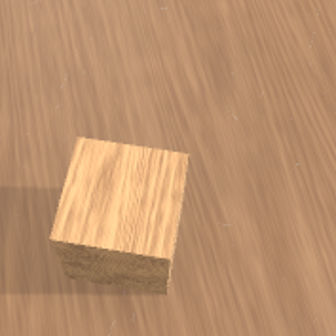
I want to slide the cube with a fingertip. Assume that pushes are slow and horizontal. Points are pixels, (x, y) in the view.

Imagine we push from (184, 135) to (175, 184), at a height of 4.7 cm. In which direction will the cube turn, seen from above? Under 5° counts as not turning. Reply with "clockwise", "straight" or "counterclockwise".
clockwise
